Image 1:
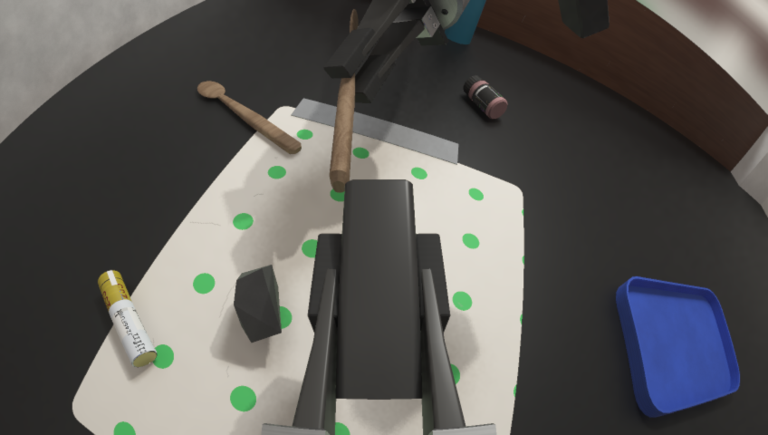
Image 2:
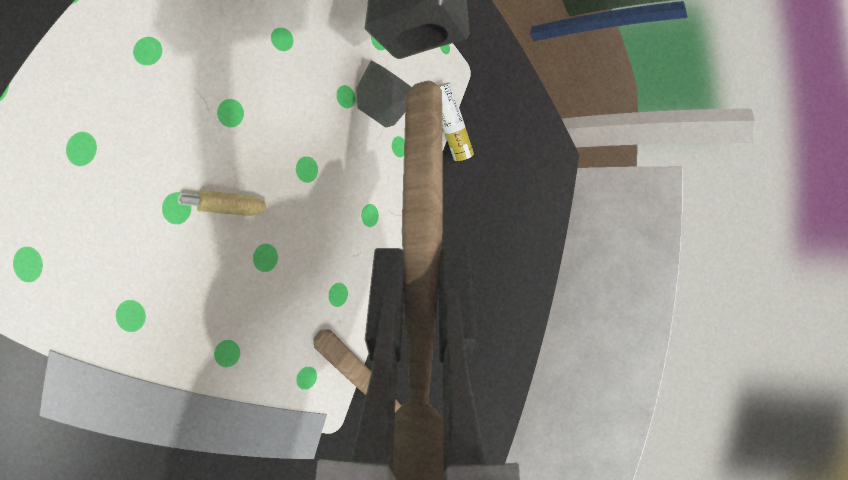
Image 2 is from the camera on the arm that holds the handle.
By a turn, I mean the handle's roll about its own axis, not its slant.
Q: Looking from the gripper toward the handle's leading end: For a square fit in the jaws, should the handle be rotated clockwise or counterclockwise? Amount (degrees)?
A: 28° clockwise
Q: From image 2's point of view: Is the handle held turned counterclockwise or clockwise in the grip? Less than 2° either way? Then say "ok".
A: Counterclockwise
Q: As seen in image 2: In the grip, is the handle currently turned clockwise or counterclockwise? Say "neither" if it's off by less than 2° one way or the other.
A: Counterclockwise
